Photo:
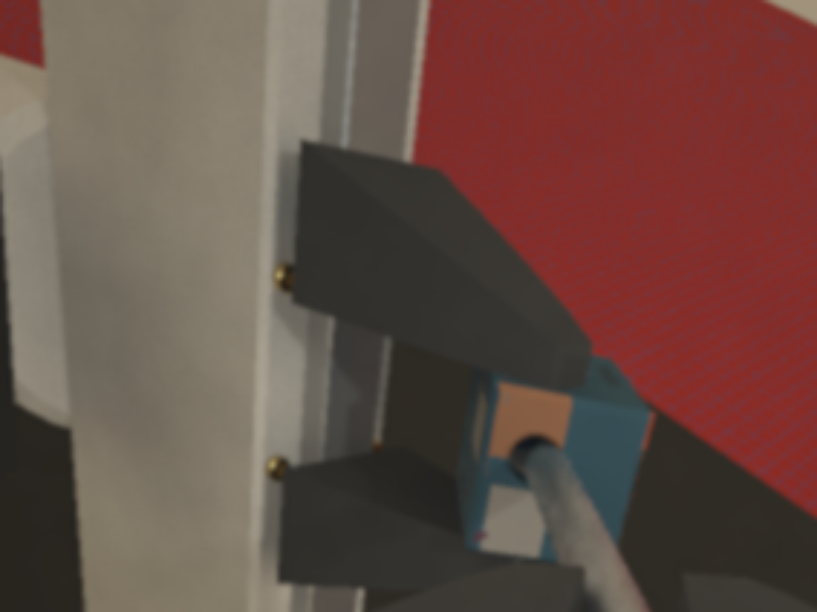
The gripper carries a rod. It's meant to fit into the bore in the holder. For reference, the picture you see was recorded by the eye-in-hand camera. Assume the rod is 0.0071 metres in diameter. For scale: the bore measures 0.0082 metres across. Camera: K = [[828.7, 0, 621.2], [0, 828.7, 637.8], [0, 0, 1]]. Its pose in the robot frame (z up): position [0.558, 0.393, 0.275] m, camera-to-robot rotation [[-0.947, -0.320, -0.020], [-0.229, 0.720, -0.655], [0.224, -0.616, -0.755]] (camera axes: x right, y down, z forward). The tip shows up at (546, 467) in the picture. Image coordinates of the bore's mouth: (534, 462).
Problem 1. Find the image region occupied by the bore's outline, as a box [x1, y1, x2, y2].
[509, 437, 560, 486]

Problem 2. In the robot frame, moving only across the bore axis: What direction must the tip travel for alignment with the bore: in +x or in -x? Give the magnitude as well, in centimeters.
0.14 cm +x

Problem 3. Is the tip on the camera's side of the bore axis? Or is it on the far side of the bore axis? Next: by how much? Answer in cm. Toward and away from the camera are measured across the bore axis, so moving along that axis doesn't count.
0.05 cm to the far side

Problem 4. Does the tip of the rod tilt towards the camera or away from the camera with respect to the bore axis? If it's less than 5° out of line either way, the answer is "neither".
neither

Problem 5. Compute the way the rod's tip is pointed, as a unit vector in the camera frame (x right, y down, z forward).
[-0.22, -0.49, 0.84]

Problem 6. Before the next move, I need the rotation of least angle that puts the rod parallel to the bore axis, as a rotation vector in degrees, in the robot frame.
[-2, 0, -1]

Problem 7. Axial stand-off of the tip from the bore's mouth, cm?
0.22 cm

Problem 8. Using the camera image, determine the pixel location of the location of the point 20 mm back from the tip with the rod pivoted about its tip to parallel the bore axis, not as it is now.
(564, 518)

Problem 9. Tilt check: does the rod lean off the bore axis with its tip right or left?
left

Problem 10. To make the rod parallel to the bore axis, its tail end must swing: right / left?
left

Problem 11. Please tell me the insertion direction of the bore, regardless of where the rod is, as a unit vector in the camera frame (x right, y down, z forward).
[-0.20, -0.52, 0.83]

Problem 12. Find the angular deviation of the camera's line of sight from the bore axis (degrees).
21

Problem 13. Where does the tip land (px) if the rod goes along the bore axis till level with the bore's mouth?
(544, 462)

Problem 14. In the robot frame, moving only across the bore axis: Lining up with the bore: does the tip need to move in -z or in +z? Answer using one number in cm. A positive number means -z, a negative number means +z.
0.01

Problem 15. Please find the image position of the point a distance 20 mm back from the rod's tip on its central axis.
(567, 513)

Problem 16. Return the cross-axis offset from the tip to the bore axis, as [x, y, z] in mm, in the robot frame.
[1.4, 0.6, -0.1]

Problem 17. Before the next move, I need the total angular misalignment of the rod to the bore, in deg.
2
